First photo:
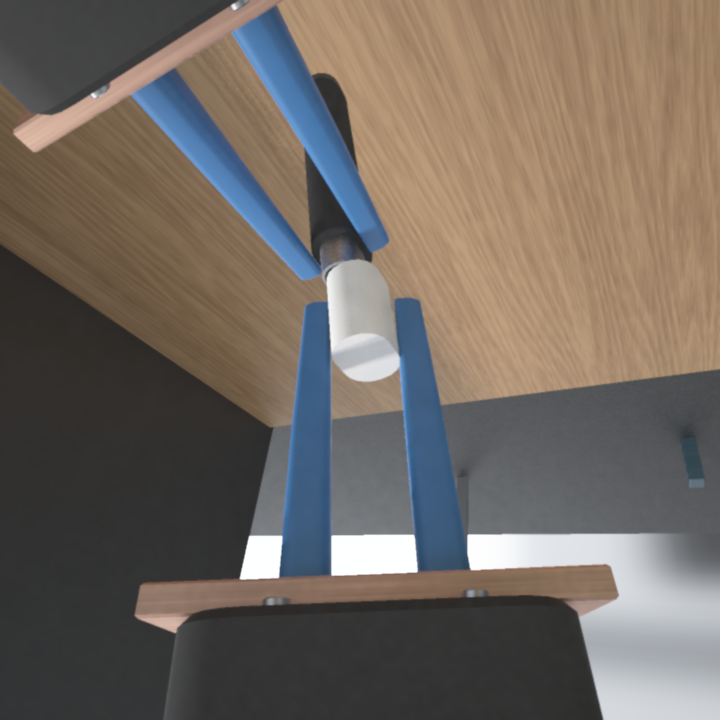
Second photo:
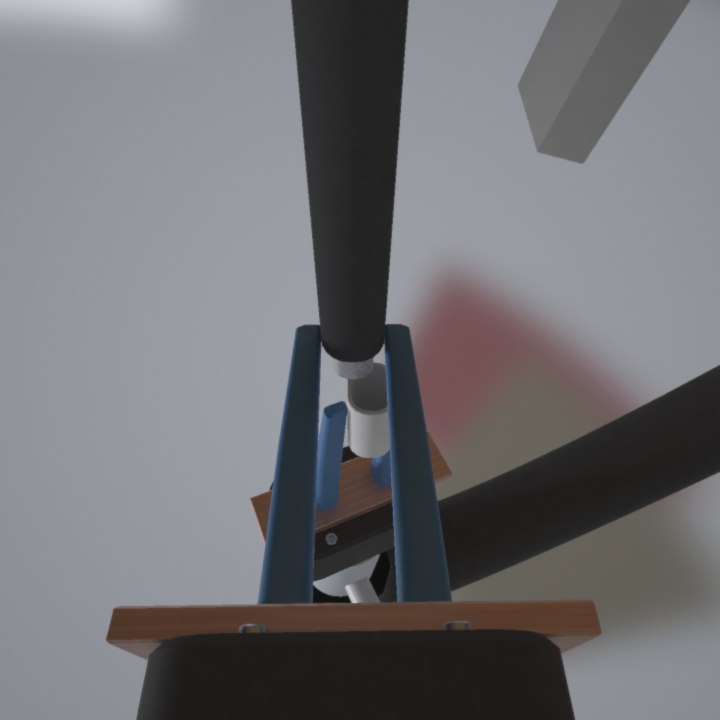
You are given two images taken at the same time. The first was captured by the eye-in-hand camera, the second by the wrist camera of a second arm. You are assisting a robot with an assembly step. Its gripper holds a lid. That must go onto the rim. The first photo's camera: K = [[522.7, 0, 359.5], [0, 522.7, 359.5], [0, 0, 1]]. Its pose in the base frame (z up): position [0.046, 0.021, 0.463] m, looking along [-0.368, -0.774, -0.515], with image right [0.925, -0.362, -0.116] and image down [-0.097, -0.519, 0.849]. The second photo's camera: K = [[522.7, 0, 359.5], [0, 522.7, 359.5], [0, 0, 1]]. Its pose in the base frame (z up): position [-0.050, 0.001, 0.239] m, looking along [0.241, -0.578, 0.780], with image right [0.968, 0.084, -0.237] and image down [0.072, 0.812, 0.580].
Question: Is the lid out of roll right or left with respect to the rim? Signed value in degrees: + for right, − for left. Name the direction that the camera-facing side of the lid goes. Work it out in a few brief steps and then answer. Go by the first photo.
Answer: Across its leading end, its midline runs from (334, 295) to (381, 275)
Matched to the rim, that would run from (334, 295) to (382, 275)
So it's rolled about 1° left
Final answer: -1

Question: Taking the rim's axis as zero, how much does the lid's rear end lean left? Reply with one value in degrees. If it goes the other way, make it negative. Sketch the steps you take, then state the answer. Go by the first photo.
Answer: Leading end at (357, 285)
20 mm back along its center line: (364, 337)
If it were straight, that would be at (365, 339)
The difference has a component of 1.1 px left
At about 3.78 px/mm, that's 1.1 / 3.78 = 0.3 mm
Its rear end leans asin(0.3 / 20) = 1° that way, so its leading end points right
Final answer: 1

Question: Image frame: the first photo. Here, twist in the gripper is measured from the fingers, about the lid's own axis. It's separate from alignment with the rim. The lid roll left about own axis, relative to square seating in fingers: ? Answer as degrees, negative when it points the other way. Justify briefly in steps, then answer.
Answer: Across its leading end, its midline runs from (334, 295) to (381, 275)
Square in the fingers, that would run from (331, 287) to (384, 283)
So it's rolled about 24° left
Final answer: 24

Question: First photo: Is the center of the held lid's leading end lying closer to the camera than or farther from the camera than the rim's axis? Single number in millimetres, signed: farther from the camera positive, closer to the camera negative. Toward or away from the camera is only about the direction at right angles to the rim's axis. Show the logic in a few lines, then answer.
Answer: The first photo: leading end at (357, 285), rim at (345, 280)
The second photo: leading end at (371, 387), rim at (353, 355)
Let g be the gap along the axis, d the offset away from the first photo's camera, and s the offset to the right in the first photo
s ≈ 3.5 mm
In the first photo it looks 1.7 mm out along the axis: 0.71 g + 0.7 d - 0.01 s = 1.7
In the second photo it looks 9.6 mm out along the axis: 0.59 g - 0.76 d - 0.29 s = 9.6
Solving: g = 9.2 mm, d = -6.8 mm
Final answer: -6.8

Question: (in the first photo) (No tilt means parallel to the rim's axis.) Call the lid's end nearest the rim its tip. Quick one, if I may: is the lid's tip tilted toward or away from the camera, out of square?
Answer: Away

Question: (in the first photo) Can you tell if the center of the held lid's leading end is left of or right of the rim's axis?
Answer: right

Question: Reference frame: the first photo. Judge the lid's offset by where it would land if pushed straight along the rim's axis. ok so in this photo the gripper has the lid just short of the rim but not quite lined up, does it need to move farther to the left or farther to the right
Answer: farther to the left
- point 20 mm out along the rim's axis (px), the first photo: (351, 330)
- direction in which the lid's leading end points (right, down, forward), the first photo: [-0.08, -0.78, 0.62]
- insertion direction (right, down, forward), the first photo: [-0.10, -0.80, 0.59]
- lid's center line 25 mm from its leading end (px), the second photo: (370, 429)
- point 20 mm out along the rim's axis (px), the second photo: (353, 391)
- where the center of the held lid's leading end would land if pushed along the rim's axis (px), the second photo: (372, 370)
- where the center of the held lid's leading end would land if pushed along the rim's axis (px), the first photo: (354, 263)

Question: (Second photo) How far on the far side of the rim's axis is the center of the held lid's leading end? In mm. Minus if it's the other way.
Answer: -5.0

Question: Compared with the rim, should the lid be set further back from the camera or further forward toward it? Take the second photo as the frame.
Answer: Further back
